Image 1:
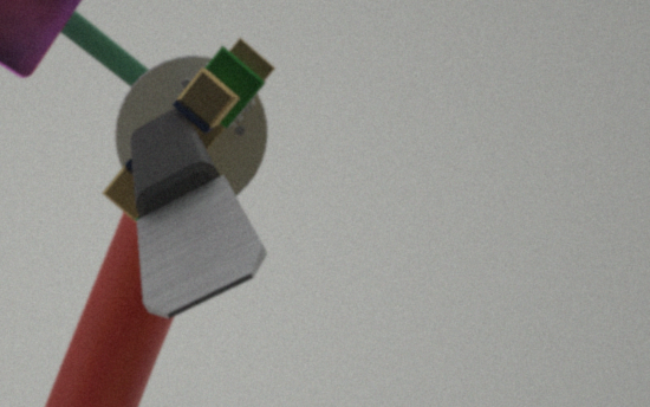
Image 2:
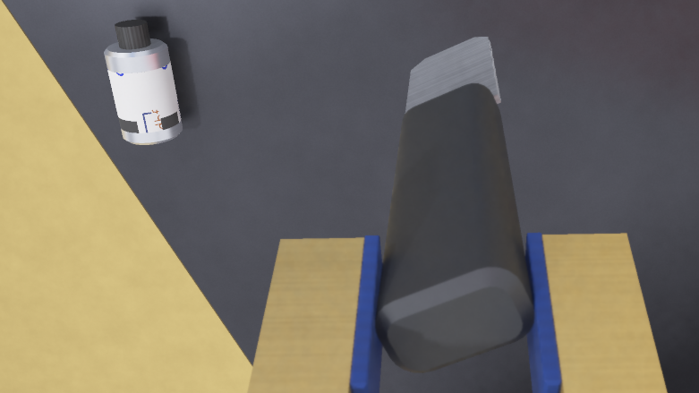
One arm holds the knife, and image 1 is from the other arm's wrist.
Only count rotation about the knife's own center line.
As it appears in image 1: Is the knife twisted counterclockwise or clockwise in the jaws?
clockwise
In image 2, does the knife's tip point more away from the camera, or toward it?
away
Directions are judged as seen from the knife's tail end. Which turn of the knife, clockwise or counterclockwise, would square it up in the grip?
clockwise
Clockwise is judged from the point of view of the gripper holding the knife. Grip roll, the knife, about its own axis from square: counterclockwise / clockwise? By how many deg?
counterclockwise, 23°
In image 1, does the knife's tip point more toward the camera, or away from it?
toward
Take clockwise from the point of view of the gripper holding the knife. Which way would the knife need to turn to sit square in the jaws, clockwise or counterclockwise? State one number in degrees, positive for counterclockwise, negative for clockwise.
-23
